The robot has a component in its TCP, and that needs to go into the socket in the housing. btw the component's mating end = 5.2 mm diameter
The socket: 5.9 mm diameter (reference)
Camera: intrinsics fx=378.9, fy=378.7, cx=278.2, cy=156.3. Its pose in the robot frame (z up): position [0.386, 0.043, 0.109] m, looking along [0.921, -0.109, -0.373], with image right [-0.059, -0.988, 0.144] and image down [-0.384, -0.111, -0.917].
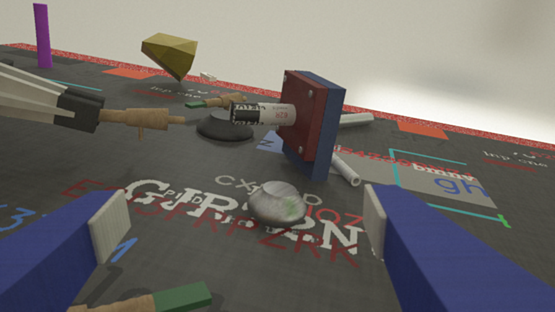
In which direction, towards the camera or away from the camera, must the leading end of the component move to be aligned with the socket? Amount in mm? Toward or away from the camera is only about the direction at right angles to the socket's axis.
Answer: Hard to tell from this view: probably between 17 mm towards and 7 mm towards. A closer look or another angle would help.
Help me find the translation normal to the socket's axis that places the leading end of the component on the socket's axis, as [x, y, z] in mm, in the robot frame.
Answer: [-12.0, -3.9, 10.2]
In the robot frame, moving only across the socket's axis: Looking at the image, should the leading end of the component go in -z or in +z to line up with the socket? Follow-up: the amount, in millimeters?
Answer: +z, 10 mm
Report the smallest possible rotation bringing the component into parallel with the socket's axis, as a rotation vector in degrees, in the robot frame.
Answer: [0, 0, 8]
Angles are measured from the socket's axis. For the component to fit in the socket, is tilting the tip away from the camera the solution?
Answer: Yes
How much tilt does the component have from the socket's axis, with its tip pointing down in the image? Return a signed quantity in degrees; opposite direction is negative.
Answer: +2
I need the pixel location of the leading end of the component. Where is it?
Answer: [184, 120]
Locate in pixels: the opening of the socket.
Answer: [232, 113]
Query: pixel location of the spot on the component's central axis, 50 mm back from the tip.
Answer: [103, 115]
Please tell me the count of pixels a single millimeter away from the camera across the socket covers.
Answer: 0.4
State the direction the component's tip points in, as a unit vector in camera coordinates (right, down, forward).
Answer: [0.96, 0.04, 0.27]
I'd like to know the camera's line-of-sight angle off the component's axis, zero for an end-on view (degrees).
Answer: 88 degrees
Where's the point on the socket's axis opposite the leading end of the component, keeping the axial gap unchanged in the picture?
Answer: [188, 111]
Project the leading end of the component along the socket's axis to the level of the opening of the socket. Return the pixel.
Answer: [226, 121]
